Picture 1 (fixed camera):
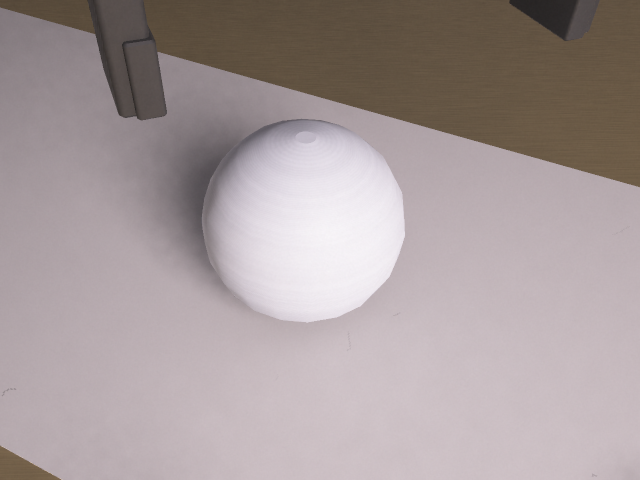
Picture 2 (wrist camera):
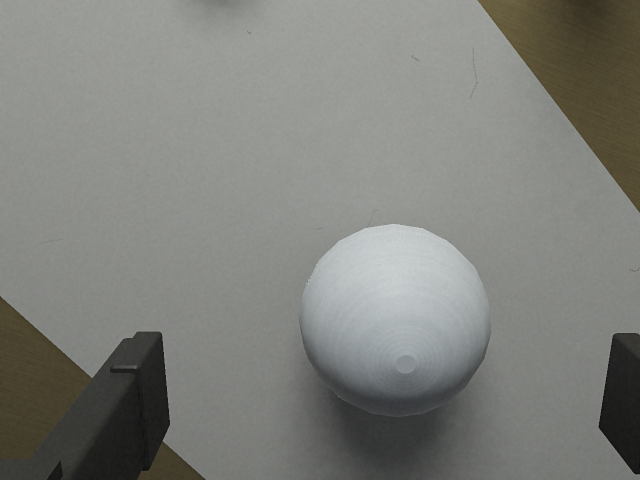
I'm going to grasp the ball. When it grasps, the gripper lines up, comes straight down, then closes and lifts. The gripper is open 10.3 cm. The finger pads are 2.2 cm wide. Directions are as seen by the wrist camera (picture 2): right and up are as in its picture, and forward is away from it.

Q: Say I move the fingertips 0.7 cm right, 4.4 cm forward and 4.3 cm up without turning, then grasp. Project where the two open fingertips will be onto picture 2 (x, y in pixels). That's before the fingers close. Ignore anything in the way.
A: [226, 208] and [554, 208]

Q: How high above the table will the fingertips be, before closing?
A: 4.3 cm

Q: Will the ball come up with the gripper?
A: No.
